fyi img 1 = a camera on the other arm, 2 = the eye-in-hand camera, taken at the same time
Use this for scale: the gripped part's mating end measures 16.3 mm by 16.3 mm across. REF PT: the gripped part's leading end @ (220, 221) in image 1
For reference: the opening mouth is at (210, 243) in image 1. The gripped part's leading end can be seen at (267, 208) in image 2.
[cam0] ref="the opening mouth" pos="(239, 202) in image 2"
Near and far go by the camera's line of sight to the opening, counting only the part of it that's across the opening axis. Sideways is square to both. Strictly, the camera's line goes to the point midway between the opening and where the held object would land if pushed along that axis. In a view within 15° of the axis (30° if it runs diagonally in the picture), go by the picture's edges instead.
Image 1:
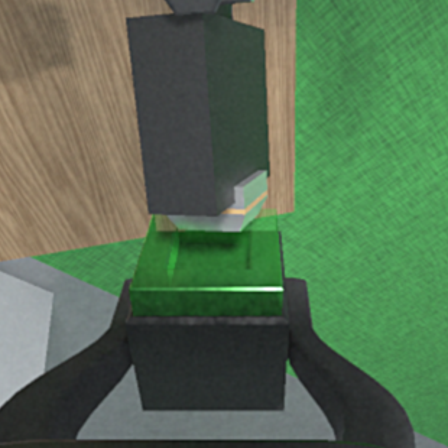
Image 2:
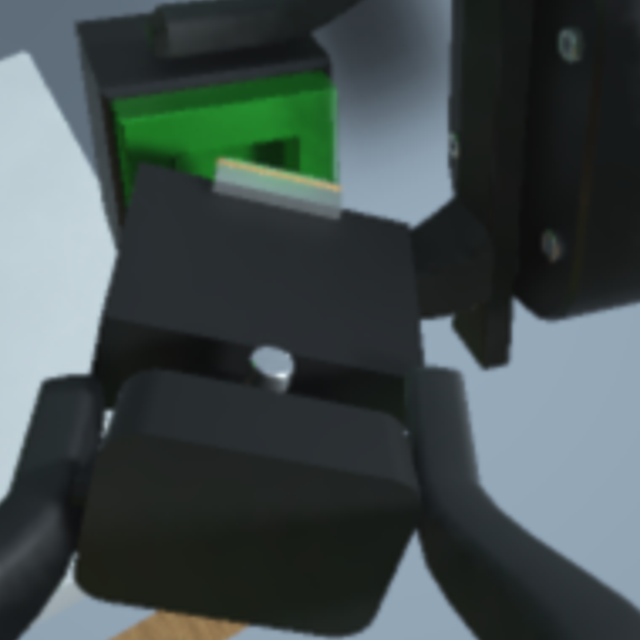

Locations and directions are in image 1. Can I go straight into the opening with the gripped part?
Not yet. Swing the gripped part's tail end 17° nearer to the camera, pivoting on its tip. Twist it 16° anticlockwise, as seen from its tail end. Shift the gripped part 2 mm to the left and 2 mm further from the camera. Then push it straight in.

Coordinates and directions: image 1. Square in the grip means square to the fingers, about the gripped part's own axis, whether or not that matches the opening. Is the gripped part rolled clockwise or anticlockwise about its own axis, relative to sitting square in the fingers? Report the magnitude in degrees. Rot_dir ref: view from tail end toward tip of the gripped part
16° clockwise

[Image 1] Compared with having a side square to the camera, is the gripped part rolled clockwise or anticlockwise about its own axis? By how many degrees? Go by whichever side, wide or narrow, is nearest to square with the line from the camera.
21° clockwise
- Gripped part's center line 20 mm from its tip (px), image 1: (213, 123)
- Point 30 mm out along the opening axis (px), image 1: (203, 112)
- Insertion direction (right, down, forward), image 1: [0.00, 0.83, 0.56]
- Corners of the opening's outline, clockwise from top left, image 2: (174, 158), (294, 139), (299, 243), (186, 264)
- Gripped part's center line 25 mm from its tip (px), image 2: (259, 321)
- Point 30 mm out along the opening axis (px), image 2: (298, 315)
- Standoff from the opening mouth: 7 mm
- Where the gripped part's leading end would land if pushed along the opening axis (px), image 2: (253, 185)
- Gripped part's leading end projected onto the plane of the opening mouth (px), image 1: (221, 249)

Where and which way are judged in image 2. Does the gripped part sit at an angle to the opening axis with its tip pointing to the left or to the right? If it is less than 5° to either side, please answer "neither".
Right

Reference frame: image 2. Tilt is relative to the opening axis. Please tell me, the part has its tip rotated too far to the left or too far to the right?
Too far to the right.
